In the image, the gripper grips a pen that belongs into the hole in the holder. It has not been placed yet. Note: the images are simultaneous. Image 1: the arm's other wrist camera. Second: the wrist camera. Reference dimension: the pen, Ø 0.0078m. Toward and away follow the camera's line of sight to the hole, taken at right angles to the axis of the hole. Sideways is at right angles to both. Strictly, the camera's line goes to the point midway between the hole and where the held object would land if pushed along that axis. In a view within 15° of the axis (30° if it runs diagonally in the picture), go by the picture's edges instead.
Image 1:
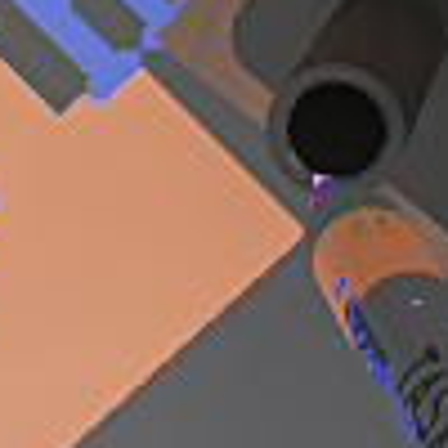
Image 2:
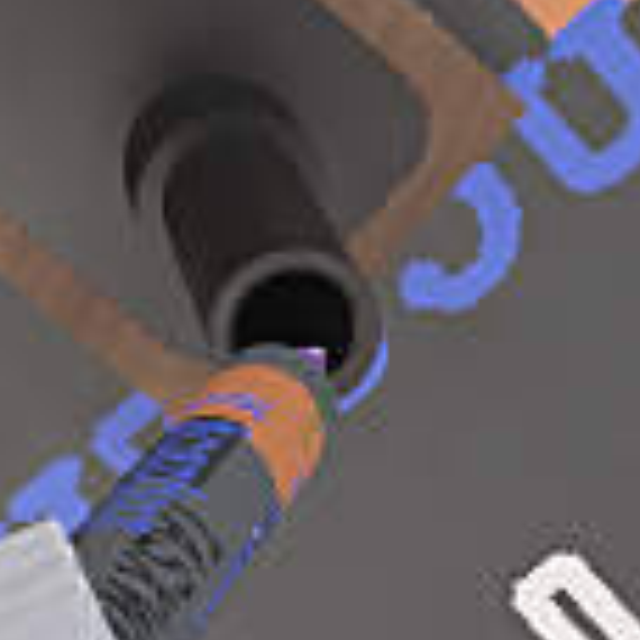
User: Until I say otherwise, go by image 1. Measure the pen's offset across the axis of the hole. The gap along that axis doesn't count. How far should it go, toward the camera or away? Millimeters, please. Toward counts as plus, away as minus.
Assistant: +1 mm

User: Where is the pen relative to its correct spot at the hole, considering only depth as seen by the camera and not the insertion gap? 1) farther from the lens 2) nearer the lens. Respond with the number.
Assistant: 1

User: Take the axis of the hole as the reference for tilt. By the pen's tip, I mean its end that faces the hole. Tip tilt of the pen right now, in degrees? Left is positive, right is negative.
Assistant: +17°

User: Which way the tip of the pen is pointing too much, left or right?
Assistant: It points too much to the left.

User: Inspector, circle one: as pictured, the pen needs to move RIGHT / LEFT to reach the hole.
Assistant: Left
